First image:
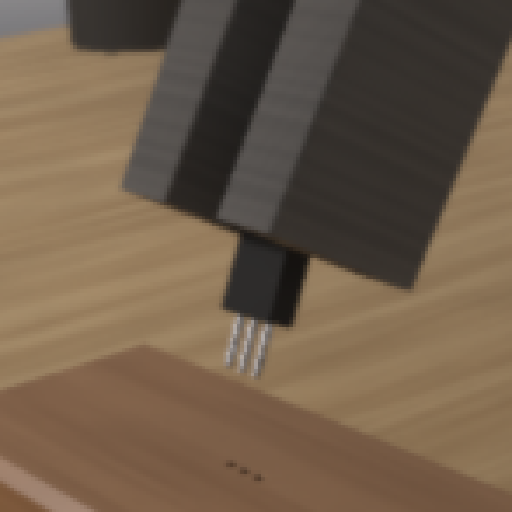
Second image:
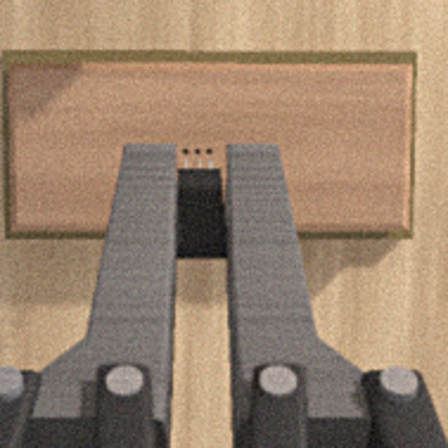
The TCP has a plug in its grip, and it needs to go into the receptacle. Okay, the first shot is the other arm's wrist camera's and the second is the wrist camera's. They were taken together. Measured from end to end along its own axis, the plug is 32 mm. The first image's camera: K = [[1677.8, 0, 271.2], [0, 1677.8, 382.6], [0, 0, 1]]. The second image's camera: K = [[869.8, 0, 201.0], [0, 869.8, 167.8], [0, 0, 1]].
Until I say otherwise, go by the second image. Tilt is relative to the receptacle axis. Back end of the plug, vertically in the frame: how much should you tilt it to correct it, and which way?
25°, up

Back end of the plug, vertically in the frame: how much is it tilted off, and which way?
25°, down
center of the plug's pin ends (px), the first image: (242, 371)
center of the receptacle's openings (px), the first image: (245, 470)
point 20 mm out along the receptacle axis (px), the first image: (228, 301)
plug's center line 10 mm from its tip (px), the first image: (265, 283)
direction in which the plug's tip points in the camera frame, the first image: [-0.25, 0.96, 0.09]
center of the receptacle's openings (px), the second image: (197, 151)
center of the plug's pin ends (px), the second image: (198, 160)
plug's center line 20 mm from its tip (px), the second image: (201, 213)
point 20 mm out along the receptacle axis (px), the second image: (198, 158)
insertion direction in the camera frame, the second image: [-0.01, -0.08, 1.00]
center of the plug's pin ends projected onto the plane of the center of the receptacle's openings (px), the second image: (197, 156)
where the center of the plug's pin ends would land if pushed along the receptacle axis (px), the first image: (252, 467)
